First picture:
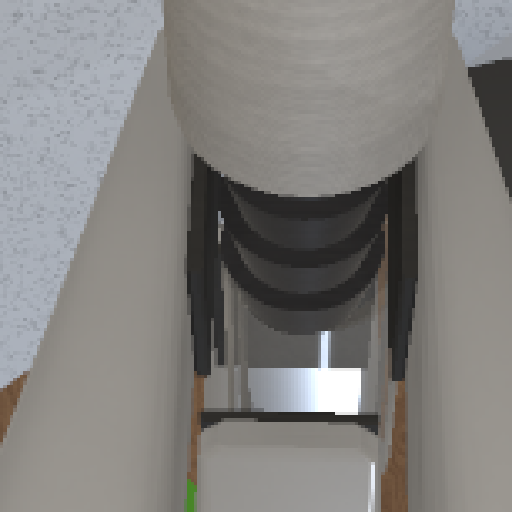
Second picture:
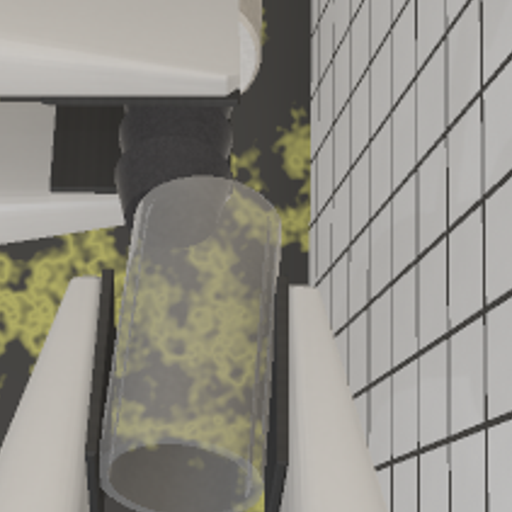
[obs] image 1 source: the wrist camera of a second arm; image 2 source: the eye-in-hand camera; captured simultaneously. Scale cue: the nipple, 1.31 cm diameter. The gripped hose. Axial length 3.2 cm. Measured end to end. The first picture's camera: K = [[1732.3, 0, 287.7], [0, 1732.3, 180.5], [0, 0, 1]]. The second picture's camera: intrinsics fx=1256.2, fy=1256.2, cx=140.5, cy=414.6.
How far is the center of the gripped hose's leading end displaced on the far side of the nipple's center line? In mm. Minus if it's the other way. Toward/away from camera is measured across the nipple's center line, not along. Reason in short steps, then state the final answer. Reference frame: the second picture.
The second picture: leading end at [207, 225], nipple at [170, 218]
The first picture: leading end at [315, 251], nipple at [301, 281]
Let g be the gap along the axis, d the offset away from the second picture's camera, and s the offset to the right in the second picture
s ≈ 4.1 mm
In the second picture it looks 0.5 mm out along the axis: 0.75 g + 0.66 d - 0.01 s = 0.5
In the first picture it looks 1.1 mm across the axis (right is positive): -1.0 d - 0.01 s = 1.1
Solving: g = 1.7 mm, d = -1.1 mm
Final answer: -1.1
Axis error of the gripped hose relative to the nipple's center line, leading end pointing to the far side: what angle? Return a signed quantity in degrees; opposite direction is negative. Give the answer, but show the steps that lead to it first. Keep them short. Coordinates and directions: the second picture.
If it were straight, the gripped hose would be seen about 49° from end-on
It's seen about 49° from end-on
Its back end leans 49 - 49 = 0°
Final answer: 0
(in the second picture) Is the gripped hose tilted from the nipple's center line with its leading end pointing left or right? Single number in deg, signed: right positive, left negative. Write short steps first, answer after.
Leading end at [207, 225]
30 mm back along its center line: [181, 464]
If it were straight, that would be at [197, 466]
The difference has a component of 16.9 px left
At about 10.51 px/mm, that's 16.9 / 10.51 = 1.6 mm
Its back end leans asin(1.6 / 30) = 3° that way, so its leading end points right
Final answer: 3
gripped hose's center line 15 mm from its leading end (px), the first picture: [312, 349]
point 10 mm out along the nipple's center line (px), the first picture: [300, 342]
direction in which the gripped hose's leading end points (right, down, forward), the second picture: [0.11, -0.84, 0.53]
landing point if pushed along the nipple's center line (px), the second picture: [208, 213]
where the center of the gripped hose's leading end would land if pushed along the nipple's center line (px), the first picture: [316, 240]
